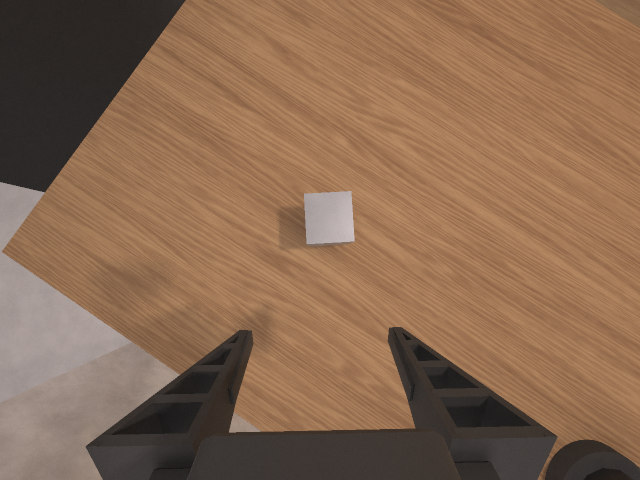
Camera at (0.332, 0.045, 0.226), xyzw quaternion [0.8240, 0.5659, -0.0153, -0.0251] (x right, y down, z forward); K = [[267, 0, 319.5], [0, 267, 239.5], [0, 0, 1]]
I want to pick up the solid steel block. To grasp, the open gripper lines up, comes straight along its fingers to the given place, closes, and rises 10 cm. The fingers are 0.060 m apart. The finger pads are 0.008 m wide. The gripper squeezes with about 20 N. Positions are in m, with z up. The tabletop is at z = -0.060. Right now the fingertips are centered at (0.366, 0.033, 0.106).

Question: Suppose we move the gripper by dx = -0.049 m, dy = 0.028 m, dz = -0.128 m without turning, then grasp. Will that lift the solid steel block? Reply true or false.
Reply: true

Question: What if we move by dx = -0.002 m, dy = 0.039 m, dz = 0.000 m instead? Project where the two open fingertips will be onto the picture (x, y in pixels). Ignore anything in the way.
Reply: (333, 299) and (467, 296)

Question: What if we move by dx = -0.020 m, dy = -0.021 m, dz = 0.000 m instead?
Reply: (194, 311) and (328, 308)
